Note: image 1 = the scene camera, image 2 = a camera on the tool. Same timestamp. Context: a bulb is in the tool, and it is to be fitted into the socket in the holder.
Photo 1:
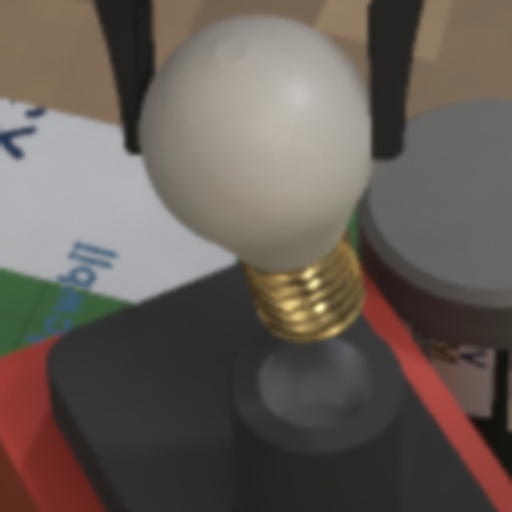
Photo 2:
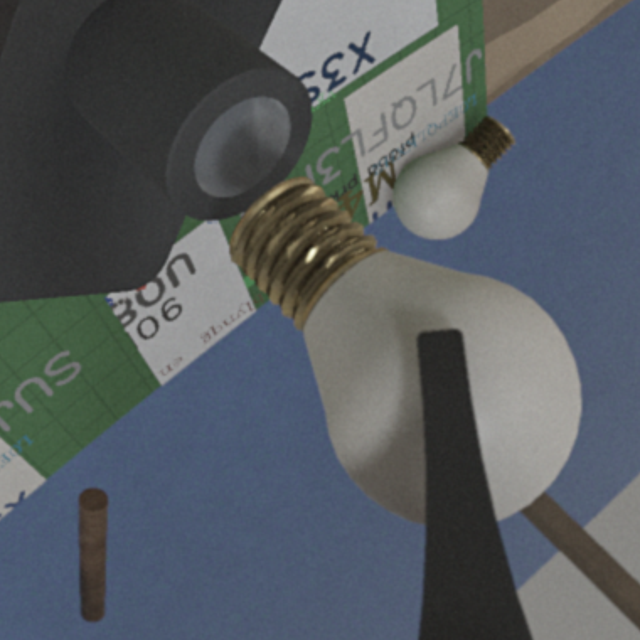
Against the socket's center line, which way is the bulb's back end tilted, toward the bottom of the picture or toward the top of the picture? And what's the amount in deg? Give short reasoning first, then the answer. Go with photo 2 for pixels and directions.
Leading end at [270, 218]
50 mm back along its center line: [518, 467]
If it were straight, that would be at [517, 448]
The difference has a component of 15.9 px toward the bottom of the picture
At about 7.87 px/mm, that's 15.9 / 7.87 = 2.0 mm
Its back end leans asin(2.0 / 50) = 2° that way, so its leading end points toward the top of the picture
=> 2 deg down

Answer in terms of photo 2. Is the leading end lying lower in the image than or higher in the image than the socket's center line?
Lower

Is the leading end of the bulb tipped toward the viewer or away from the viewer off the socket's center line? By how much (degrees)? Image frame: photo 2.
11 deg toward
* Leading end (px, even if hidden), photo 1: [312, 302]
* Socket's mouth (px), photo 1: [316, 381]
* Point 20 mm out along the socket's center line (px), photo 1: [314, 299]
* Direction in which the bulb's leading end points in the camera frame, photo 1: [0.27, 0.71, 0.65]
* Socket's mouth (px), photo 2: [243, 148]
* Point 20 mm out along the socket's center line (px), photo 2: [325, 218]
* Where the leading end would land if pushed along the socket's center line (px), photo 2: [221, 174]
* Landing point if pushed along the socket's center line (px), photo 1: [313, 354]

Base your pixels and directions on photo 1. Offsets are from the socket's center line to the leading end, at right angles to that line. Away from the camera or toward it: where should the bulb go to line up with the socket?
Toward it

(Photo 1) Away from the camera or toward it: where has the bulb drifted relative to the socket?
Away from it

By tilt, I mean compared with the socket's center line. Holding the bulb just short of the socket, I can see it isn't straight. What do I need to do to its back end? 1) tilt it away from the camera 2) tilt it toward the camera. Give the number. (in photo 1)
2

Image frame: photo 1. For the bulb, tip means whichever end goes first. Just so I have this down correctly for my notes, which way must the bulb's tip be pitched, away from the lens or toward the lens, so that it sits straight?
Away
